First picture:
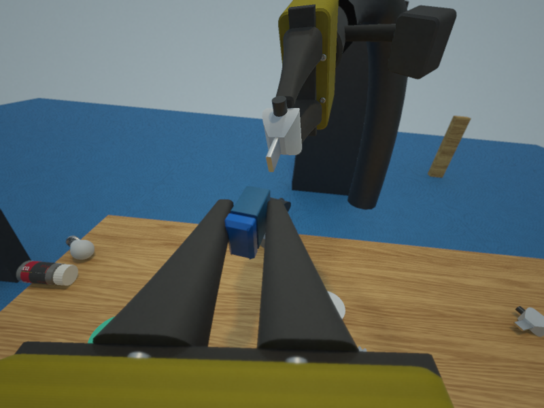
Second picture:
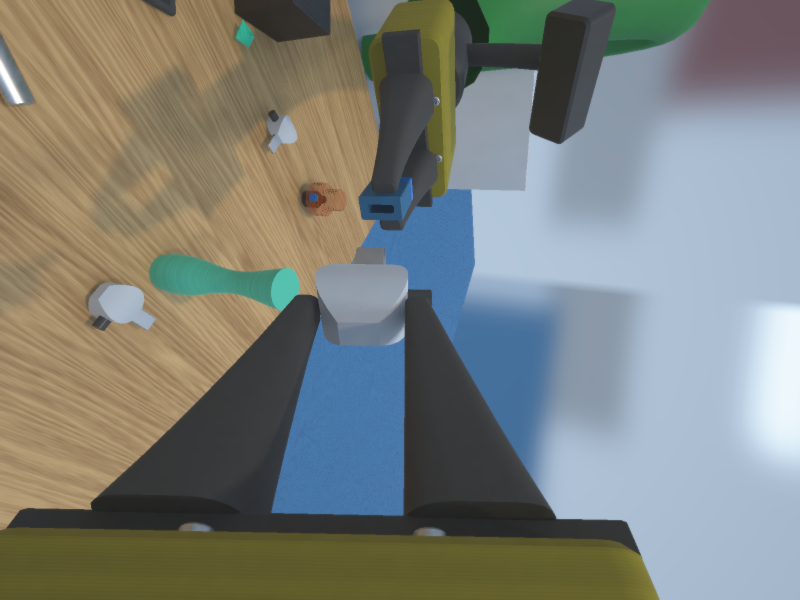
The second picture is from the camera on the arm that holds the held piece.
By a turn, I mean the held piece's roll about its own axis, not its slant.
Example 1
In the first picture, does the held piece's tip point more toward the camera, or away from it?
Toward

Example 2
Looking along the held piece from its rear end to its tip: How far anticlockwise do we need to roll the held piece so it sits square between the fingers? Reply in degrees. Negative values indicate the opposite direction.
0
